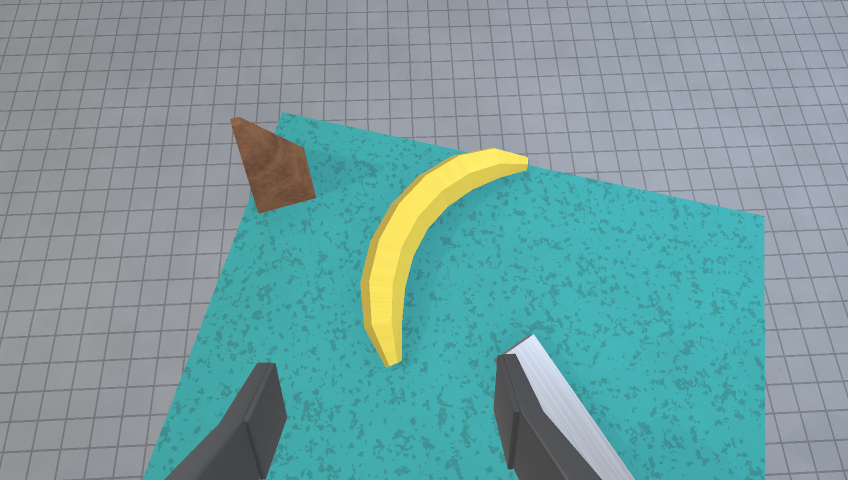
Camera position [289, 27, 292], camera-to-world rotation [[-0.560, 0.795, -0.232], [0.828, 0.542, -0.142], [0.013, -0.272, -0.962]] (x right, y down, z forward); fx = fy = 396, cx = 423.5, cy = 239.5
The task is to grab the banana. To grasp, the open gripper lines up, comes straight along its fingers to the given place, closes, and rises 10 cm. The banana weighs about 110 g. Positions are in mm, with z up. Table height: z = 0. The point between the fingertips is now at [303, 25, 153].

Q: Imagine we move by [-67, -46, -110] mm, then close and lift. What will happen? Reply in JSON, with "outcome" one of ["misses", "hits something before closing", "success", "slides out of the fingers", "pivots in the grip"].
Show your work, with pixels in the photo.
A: Open fingertips: [348, 241] and [456, 238]
Their height above the table: 44 mm
Way in: clear.
Between the pads: nothing. They close 10 mm short of it.
Answer: {"outcome": "misses"}
